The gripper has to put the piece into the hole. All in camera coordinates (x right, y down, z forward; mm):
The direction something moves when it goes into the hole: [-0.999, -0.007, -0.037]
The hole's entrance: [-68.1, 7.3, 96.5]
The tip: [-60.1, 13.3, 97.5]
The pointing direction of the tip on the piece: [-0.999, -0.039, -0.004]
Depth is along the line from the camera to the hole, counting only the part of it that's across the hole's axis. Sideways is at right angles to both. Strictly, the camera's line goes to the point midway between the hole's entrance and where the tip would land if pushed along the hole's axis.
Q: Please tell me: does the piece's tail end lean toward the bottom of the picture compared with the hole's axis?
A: yes
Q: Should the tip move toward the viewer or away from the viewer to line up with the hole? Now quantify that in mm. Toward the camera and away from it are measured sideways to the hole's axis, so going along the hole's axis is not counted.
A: toward, 1.3 mm
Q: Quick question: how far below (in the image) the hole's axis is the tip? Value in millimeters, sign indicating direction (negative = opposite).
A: 5.9
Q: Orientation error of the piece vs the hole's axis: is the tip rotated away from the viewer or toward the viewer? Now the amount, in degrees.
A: away, 2°
